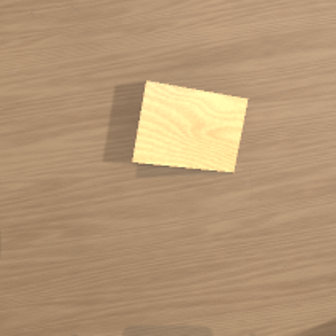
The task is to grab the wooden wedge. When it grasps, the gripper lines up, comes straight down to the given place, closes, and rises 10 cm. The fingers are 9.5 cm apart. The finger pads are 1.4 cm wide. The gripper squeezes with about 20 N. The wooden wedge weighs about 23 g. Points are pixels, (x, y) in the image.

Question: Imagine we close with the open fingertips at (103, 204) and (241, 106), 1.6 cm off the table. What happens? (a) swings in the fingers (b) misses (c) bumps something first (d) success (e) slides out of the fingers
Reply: e
